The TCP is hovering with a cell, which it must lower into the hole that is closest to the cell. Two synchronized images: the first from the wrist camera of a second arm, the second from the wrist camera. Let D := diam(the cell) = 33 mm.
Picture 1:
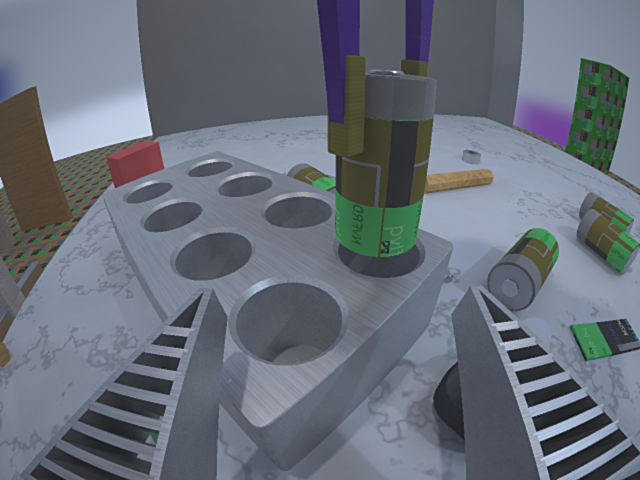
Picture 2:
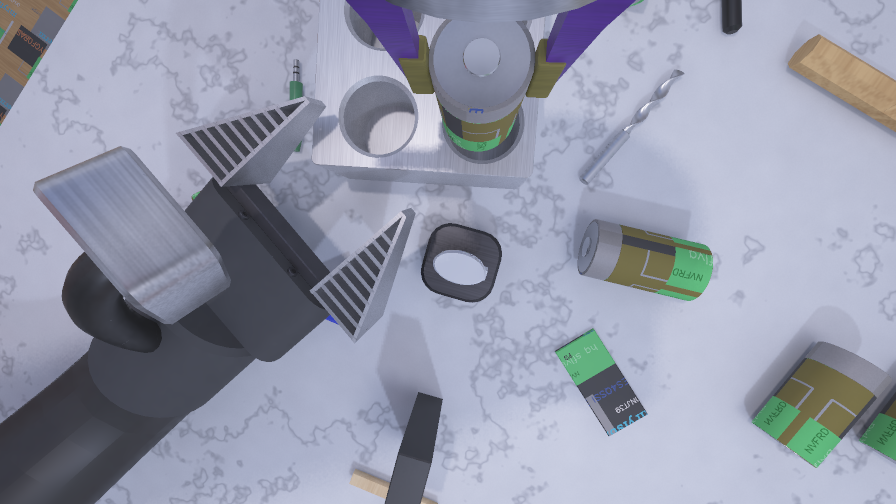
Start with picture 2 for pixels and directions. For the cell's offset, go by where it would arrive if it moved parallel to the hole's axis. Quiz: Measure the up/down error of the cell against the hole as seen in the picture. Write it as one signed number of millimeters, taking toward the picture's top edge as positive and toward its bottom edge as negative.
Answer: +1.2 mm

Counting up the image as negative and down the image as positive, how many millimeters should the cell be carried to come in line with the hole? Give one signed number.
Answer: +1.2 mm

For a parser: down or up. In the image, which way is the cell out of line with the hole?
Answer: up

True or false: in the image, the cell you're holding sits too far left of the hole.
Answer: True

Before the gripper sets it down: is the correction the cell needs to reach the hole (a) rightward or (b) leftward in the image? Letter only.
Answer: a

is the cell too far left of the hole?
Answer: yes
